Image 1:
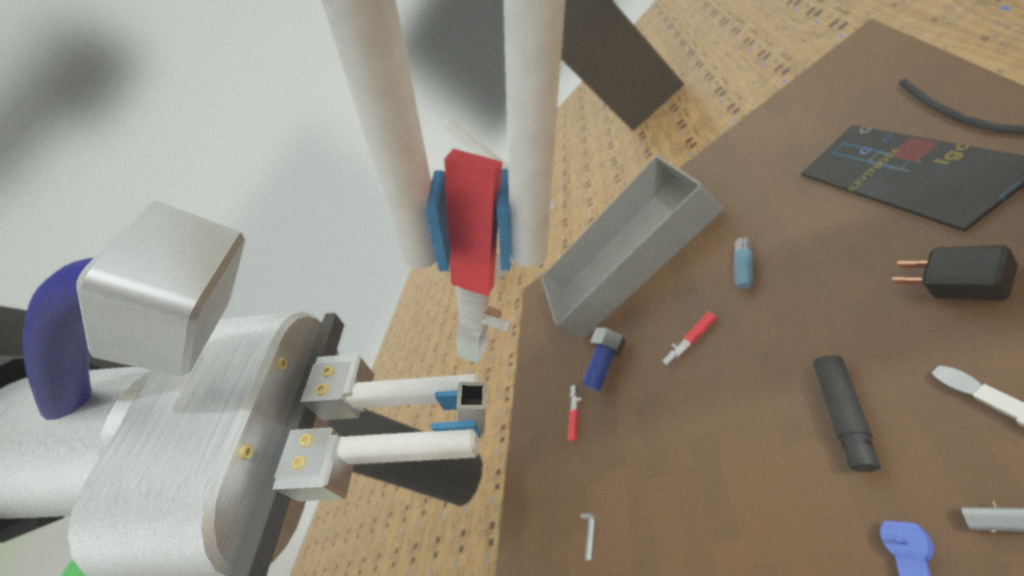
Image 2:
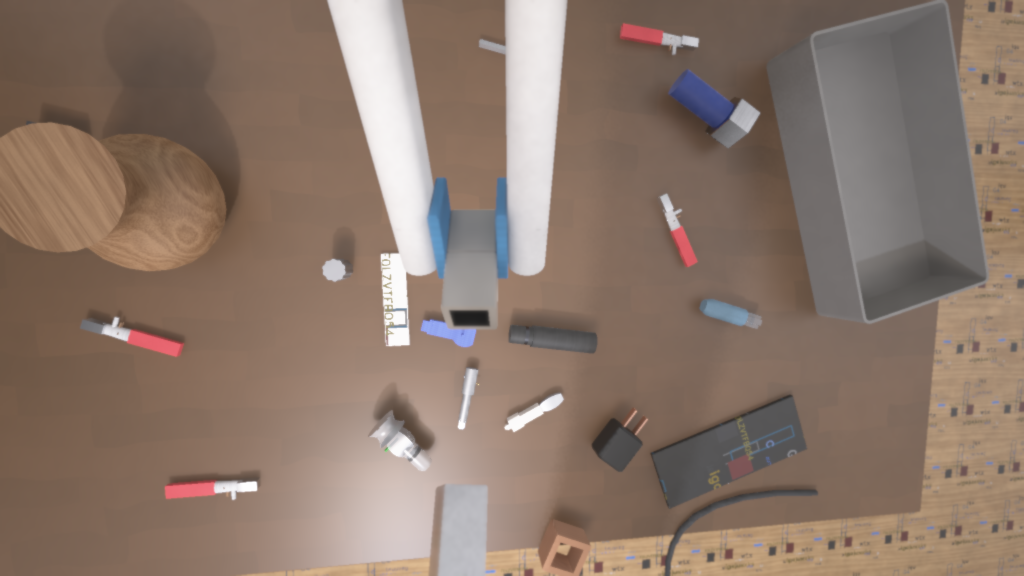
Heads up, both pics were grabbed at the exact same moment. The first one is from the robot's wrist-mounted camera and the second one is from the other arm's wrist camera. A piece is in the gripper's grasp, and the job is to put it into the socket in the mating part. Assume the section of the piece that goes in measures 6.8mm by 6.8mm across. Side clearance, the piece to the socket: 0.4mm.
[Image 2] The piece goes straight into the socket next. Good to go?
No. Twist the piece 21 deg counterclockwise, as seen from its tail end. Then push it straight in.
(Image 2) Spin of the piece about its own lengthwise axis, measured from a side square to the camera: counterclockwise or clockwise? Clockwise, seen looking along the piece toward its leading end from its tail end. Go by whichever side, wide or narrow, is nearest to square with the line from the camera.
clockwise
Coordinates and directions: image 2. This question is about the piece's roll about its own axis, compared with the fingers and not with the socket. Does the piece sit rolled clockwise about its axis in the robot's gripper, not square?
yes
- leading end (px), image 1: [472, 351]
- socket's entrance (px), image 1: [471, 395]
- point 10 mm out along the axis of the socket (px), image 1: [472, 381]
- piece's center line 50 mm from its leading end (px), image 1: [472, 225]
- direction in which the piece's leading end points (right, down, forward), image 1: [-0.08, 0.65, 0.76]
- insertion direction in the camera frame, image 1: [-0.08, 0.65, 0.76]
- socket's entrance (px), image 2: [470, 318]
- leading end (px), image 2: [461, 486]
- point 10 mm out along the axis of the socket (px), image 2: [467, 367]
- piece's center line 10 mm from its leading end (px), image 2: [456, 561]
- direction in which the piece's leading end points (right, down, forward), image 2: [0.00, -0.86, 0.50]
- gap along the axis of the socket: 29.8 mm
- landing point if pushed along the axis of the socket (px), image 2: [470, 318]
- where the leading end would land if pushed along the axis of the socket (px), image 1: [471, 394]
